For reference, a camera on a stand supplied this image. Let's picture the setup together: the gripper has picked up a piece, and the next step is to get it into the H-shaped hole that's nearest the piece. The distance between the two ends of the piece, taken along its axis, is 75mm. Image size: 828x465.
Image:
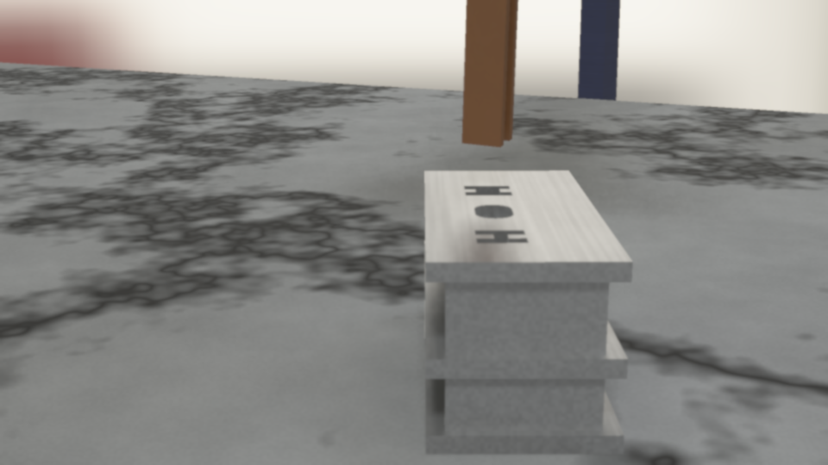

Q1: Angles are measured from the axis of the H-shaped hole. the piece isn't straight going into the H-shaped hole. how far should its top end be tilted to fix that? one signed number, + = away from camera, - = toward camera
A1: +4°

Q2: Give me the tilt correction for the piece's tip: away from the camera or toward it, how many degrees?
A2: Toward the camera, 4°

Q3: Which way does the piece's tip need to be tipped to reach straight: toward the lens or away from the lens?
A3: Toward the lens, by 4°.

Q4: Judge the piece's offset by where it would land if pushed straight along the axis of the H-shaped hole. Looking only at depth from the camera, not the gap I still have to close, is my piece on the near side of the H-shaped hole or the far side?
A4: It's on the far side.

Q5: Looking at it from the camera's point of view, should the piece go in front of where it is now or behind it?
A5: front

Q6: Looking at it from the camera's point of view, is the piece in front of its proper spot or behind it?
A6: behind
